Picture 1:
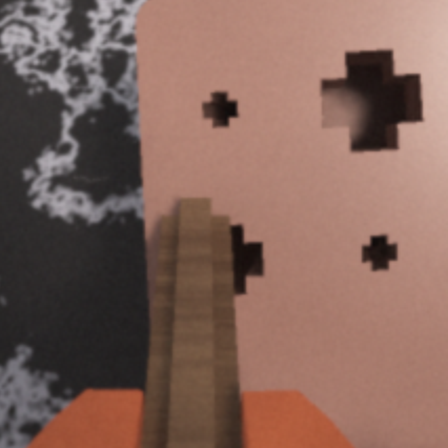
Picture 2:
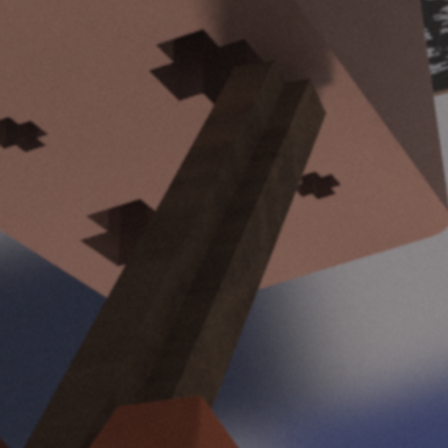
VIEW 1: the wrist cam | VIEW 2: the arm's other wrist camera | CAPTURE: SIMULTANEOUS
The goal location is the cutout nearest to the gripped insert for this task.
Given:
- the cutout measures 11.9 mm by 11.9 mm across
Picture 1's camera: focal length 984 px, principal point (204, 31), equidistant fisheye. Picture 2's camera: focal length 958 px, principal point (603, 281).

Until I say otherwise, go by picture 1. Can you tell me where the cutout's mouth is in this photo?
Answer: (227, 260)
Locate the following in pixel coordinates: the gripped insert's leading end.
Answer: (195, 228)
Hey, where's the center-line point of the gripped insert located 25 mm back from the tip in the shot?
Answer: (194, 304)
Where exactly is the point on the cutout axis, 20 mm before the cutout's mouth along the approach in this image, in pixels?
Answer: (213, 277)
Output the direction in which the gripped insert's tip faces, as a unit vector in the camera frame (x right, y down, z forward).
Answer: [0.00, -0.24, 0.97]
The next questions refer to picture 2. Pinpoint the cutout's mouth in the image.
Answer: (210, 70)
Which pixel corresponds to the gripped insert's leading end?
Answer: (274, 103)
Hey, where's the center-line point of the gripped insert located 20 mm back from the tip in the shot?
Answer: (227, 206)
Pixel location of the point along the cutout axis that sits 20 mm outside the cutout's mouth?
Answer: (210, 211)
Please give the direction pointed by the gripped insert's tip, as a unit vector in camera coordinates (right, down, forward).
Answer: [-0.01, -0.67, 0.74]
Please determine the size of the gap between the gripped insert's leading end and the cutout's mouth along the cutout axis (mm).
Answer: 2 mm
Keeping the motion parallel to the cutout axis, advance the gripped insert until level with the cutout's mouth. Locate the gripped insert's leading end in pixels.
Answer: (274, 89)
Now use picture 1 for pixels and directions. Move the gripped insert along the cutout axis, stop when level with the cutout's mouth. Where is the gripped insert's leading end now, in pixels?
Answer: (197, 227)
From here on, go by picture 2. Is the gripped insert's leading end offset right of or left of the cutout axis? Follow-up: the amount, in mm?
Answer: Right, 7 mm
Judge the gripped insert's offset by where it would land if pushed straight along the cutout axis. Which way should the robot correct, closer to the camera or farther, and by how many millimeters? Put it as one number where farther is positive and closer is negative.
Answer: -3 mm
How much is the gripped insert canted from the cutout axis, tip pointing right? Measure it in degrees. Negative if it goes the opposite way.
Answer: 15
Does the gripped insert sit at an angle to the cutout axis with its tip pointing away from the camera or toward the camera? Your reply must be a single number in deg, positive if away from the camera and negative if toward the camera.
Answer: 15
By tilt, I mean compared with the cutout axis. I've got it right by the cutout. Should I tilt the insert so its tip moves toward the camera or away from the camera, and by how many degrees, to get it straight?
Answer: Tip toward the camera, 15°
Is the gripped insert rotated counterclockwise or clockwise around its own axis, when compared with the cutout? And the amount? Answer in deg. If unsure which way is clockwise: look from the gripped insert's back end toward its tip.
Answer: Clockwise, 4 degrees
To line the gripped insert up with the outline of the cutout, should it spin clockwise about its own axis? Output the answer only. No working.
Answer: No
